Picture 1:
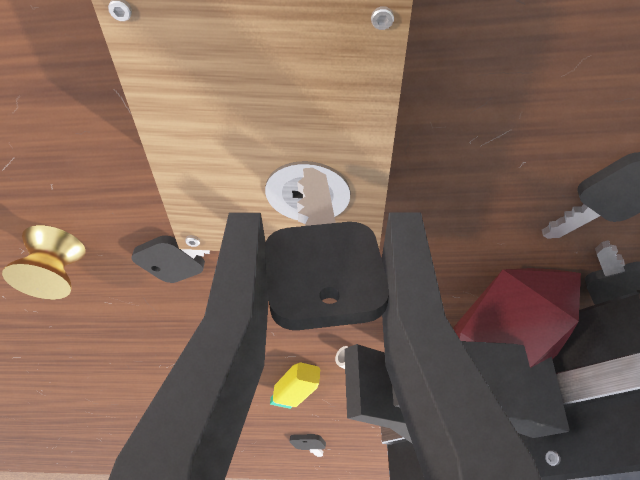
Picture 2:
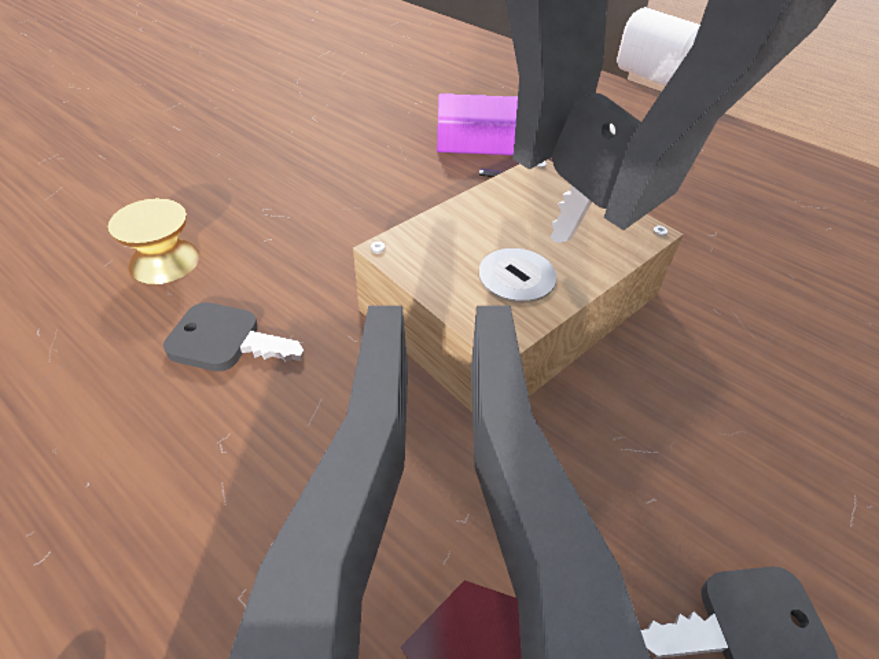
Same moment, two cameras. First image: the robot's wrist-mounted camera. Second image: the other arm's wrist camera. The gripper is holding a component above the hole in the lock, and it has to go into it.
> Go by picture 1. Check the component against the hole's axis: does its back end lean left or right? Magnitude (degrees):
right, 10 deg
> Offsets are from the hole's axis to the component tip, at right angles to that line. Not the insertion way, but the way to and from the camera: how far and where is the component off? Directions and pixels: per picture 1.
14.9 mm too close to the camera
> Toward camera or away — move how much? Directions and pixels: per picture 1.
14.9 mm away from the camera.
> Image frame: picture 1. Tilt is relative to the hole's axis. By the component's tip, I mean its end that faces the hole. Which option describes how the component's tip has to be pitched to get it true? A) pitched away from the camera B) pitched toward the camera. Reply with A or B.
B
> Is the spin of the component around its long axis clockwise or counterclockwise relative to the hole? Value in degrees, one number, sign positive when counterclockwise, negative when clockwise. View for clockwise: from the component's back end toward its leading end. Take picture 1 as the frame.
0
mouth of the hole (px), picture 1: [307, 194]
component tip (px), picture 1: [307, 172]
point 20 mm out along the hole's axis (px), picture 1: [301, 254]
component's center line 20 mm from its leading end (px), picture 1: [318, 232]
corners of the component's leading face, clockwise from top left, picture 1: [302, 168], [312, 167], [313, 176], [303, 177]
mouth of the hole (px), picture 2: [517, 273]
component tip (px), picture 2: [555, 238]
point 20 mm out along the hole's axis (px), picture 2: [527, 218]
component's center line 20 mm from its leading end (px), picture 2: [582, 186]
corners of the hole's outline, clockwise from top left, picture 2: [504, 268], [510, 263], [531, 278], [524, 282]
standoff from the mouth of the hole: 6.0 mm
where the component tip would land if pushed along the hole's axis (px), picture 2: [552, 253]
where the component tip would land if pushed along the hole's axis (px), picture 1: [309, 154]
